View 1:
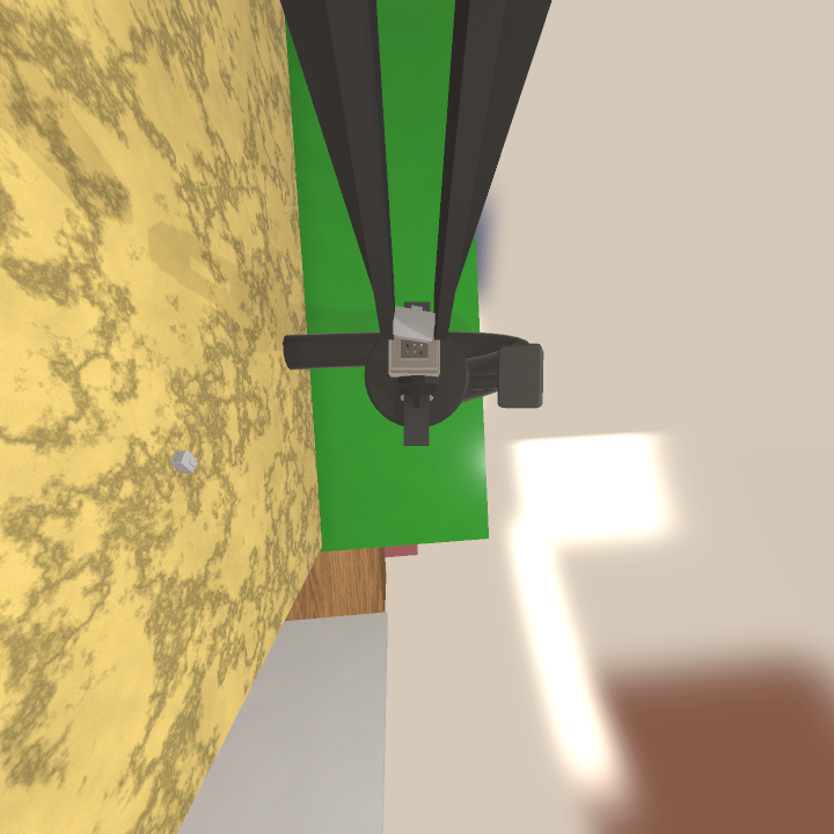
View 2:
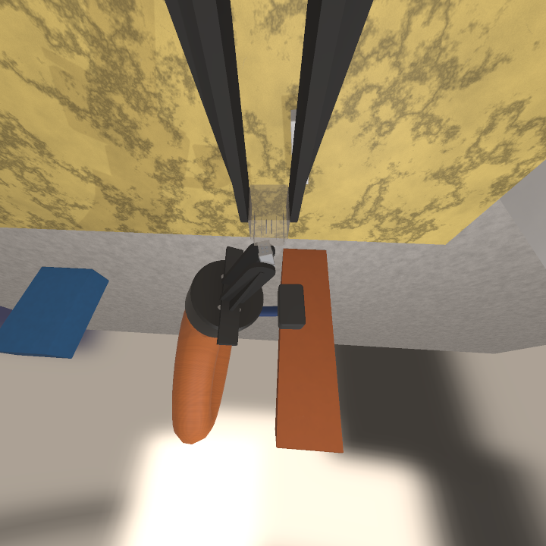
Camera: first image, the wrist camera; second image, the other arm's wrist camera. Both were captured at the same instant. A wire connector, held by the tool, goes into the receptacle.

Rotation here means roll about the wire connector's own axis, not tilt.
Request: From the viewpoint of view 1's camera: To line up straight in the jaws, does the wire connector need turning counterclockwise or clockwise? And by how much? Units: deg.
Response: 9° counterclockwise
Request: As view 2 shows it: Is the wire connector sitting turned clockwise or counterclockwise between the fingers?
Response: Counterclockwise
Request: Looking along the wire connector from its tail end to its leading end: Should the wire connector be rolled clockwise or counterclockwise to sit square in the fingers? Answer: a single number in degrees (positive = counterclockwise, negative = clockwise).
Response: 9
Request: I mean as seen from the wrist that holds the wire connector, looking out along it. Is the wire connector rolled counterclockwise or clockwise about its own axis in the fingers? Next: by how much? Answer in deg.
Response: 9° clockwise
